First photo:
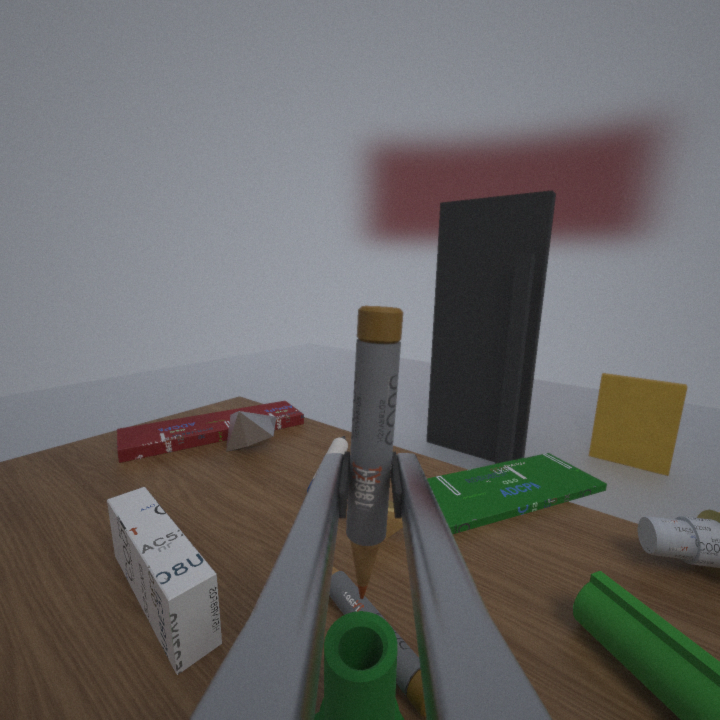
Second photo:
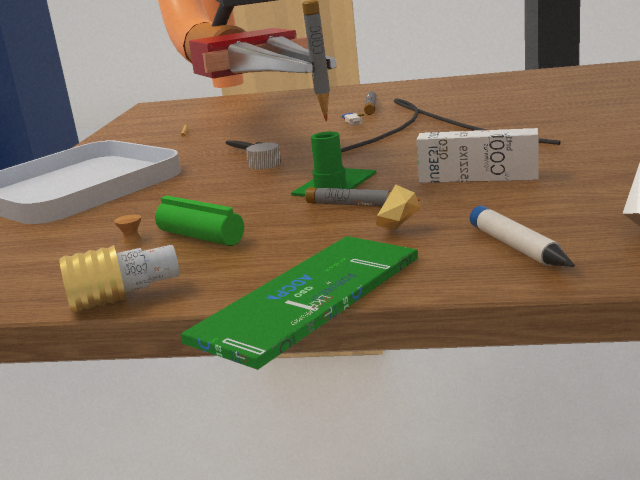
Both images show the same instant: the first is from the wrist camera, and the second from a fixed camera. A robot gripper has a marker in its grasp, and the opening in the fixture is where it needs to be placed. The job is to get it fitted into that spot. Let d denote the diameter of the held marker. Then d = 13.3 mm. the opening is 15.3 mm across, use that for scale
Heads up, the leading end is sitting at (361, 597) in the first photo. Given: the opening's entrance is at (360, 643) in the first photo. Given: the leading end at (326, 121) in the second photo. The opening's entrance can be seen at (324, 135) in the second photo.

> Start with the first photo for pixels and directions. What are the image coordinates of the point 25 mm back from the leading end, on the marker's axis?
(366, 533)
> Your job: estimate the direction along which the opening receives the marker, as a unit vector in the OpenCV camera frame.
[-0.02, 0.98, 0.21]
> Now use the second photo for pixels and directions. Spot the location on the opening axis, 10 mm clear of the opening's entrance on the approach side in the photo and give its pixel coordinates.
(323, 123)
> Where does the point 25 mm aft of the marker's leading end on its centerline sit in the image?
(322, 92)
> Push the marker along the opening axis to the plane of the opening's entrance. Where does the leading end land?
(327, 136)
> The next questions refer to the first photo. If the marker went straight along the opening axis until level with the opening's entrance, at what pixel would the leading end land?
(361, 628)
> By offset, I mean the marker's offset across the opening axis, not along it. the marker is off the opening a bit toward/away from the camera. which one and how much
away, 5.3 mm
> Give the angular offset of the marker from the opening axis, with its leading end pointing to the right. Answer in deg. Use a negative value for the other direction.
-2
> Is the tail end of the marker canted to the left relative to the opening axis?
no
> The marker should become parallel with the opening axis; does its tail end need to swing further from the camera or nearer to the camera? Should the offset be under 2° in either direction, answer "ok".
ok
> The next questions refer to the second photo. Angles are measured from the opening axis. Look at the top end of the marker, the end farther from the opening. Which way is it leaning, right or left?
Left
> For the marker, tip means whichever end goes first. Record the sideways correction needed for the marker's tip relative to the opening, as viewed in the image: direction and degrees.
Left, 2°
